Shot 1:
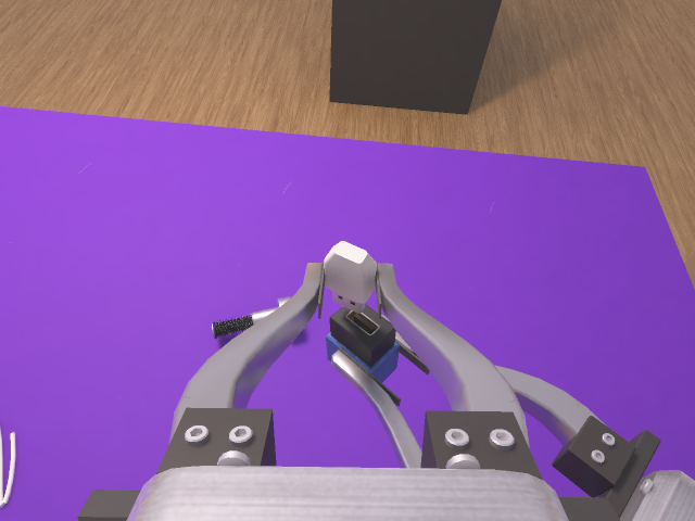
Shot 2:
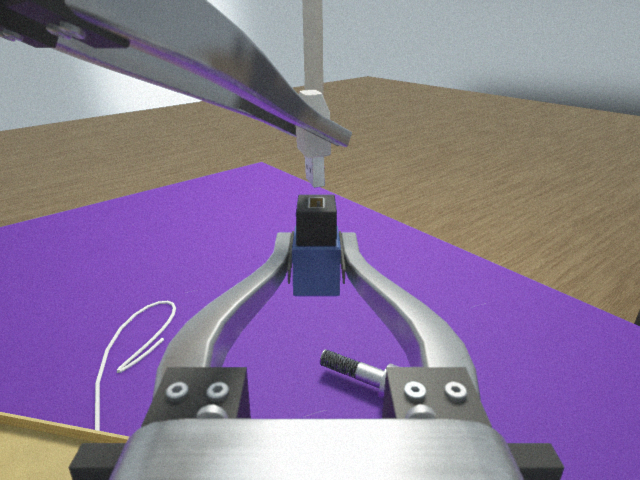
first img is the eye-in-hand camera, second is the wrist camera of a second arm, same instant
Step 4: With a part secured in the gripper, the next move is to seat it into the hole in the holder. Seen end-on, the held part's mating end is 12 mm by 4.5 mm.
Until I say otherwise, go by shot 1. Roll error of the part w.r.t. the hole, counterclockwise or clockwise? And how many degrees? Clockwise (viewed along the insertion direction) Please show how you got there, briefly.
Across its leading end, its midline runs from (335, 297) to (362, 310)
Matched to the hole, that would run from (337, 294) to (360, 313)
So it's rolled about 15° counterclockwise
Final answer: Counterclockwise, 15°
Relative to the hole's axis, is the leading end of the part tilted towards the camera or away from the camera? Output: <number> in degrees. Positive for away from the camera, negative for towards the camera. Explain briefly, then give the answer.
Leading end at (349, 303)
30 mm back along its center line: (350, 257)
If it were straight, that would be at (348, 251)
The difference has a component of 6.0 px towards the camera
At about 2.2 px/mm, that's 6.0 / 2.2 = 2.7 mm
Its back end leans asin(2.7 / 30) = 5° that way, so its leading end points away from the camera
Final answer: 5
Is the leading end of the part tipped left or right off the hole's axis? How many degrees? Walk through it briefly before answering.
Leading end at (349, 303)
30 mm back along its center line: (350, 257)
If it were straight, that would be at (348, 251)
The difference has a component of 2.4 px right
At about 2.96 px/mm, that's 2.4 / 2.96 = 0.8 mm
Its back end leans asin(0.8 / 30) = 2° that way, so its leading end points left
Final answer: Left, 2°
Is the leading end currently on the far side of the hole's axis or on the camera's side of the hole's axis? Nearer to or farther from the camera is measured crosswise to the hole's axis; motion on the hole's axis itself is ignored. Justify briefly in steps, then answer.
Shot 1: leading end at (349, 303), hole at (362, 321)
Shot 2: leading end at (315, 182), hole at (316, 202)
Let g be the gap along the axis, d the offset away from shot 1's camera, and s the offset to the right in shot 1
s ≈ -5.2 mm
In shot 1 it looks 6.8 mm out along the axis: 0.56 g + 0.83 d + 0.02 s = 6.8
In shot 2 it looks 7.7 mm out along the axis: 0.96 g + 0.2 d - 0.22 s = 7.7
Solving: g = 5.9 mm, d = 4.3 mm
Final answer: Far side
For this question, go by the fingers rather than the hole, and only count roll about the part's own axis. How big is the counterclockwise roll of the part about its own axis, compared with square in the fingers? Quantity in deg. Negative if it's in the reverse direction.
-28
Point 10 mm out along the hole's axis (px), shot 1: (362, 306)
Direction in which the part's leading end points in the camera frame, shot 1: [-0.01, 0.59, 0.81]
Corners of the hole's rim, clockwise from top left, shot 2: (310, 197), (322, 197), (323, 207), (309, 207)
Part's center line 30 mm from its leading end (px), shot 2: (311, 101)
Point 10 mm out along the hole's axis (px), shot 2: (316, 176)
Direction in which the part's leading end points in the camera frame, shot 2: [0.05, 0.89, 0.45]
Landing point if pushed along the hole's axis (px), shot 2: (315, 197)
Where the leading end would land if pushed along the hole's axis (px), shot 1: (349, 312)
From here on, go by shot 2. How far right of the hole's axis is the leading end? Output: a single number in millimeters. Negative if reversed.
-0.4
